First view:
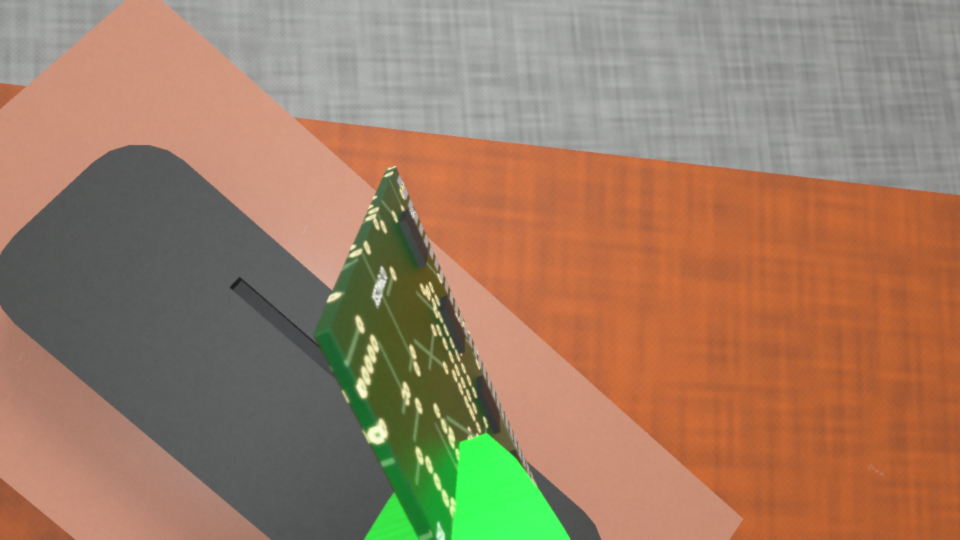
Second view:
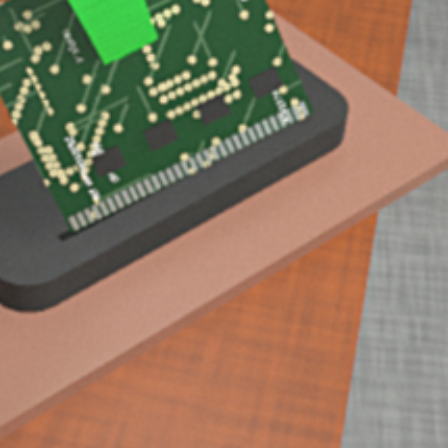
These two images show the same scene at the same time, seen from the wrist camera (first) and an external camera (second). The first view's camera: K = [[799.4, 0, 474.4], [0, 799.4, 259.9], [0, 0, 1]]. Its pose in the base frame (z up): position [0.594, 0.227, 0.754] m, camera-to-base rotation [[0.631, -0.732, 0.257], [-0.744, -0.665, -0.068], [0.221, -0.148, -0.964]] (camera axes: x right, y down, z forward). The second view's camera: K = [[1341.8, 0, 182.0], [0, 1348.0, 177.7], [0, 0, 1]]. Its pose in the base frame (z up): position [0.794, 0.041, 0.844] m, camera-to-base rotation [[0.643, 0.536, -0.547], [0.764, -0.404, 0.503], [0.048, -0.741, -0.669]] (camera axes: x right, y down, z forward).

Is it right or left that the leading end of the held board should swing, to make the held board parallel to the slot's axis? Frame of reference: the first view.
left
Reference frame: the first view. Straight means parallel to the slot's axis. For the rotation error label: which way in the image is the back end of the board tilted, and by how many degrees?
Left, 11°
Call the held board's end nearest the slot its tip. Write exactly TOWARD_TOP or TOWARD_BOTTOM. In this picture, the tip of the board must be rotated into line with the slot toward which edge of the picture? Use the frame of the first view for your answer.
TOWARD_BOTTOM
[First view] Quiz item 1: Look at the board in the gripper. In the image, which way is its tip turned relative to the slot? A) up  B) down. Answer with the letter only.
A
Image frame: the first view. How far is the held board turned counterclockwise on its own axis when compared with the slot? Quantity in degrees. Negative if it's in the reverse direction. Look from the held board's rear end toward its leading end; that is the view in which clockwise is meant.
-25
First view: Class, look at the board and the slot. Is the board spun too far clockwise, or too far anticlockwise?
clockwise
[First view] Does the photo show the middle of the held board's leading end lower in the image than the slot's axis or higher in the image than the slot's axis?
higher
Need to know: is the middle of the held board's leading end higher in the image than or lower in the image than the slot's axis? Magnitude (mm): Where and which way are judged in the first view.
higher, 9.1 mm
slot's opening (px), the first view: (376, 405)
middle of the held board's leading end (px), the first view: (472, 350)
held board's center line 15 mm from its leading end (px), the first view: (472, 397)
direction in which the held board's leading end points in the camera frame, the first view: [0.00, -0.34, 0.94]
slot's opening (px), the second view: (163, 184)
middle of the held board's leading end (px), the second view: (192, 171)
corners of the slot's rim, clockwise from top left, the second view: (57, 235), (253, 132), (259, 137), (63, 241)
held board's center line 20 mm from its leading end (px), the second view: (159, 101)
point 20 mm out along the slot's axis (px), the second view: (166, 124)
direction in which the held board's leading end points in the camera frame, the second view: [0.40, 0.83, 0.39]
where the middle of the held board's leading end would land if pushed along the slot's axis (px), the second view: (189, 224)
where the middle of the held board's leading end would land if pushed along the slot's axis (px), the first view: (451, 354)
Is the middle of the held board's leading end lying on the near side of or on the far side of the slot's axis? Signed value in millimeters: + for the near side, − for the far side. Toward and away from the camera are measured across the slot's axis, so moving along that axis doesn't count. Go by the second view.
14.6
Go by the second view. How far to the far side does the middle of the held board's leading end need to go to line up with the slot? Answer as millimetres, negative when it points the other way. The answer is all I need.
14.6
